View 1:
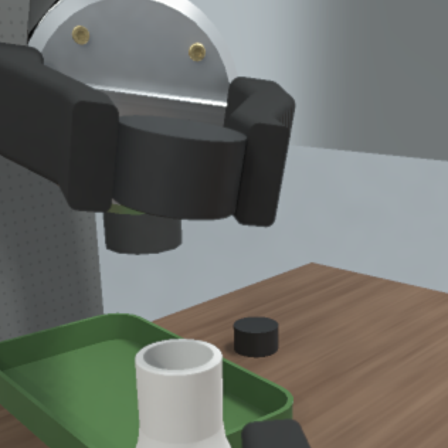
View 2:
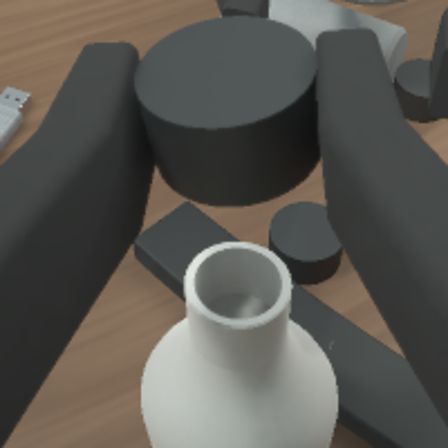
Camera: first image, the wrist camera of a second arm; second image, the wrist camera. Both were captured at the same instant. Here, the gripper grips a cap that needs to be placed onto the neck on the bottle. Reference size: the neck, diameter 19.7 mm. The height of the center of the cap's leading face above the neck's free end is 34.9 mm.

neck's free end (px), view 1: (178, 355)
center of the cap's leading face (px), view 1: (173, 203)
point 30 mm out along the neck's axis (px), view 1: (172, 224)
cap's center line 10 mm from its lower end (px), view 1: (179, 153)
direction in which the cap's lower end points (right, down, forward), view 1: [-0.14, 0.90, 0.41]
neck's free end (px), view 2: (238, 282)
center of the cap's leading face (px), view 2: (239, 146)
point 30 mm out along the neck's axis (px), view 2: (238, 175)
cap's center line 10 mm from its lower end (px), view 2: (229, 95)
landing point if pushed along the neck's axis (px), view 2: (238, 274)
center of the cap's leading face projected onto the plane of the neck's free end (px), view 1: (179, 358)

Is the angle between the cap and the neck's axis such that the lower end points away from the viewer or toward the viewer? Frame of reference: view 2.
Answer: toward

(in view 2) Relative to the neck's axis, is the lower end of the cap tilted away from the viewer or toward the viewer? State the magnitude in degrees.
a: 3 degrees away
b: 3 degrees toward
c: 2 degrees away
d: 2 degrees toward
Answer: b

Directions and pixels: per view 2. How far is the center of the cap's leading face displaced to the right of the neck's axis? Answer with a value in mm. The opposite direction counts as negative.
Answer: 0.1

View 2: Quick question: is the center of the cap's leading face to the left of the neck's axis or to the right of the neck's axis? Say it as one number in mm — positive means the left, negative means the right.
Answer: -0.1

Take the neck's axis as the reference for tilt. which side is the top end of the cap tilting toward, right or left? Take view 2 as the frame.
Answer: left

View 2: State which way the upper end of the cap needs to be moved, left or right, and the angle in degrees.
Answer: Right, 9 degrees

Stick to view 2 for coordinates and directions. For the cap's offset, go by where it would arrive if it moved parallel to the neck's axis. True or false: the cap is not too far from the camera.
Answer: False

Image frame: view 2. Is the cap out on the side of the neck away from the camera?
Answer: Yes

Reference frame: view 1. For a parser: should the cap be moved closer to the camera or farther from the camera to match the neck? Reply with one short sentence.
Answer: It should be moved farther from the camera.

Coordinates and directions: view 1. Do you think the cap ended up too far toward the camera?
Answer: Yes
